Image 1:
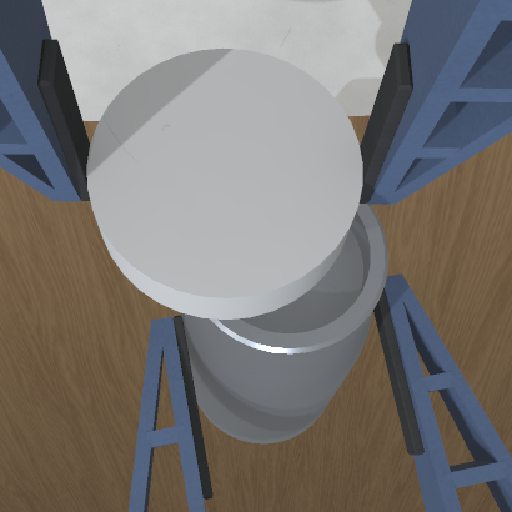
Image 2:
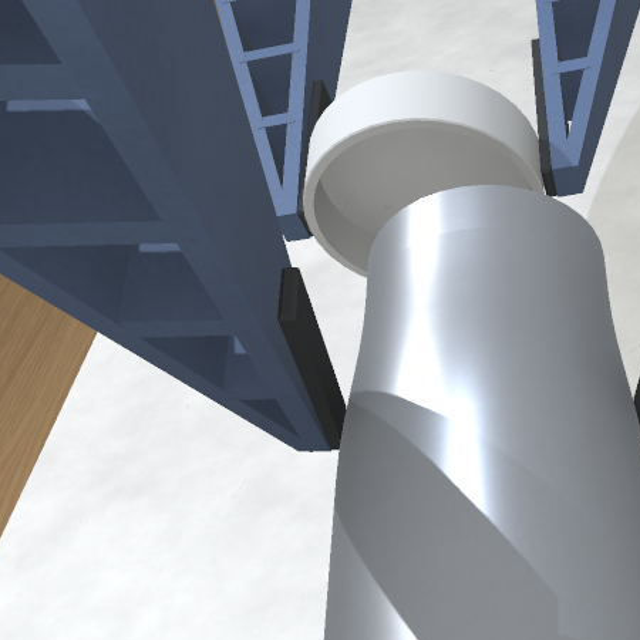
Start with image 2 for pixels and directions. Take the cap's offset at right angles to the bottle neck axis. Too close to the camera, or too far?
Too far.
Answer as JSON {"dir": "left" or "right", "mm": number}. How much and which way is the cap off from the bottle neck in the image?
{"dir": "left", "mm": 11.3}
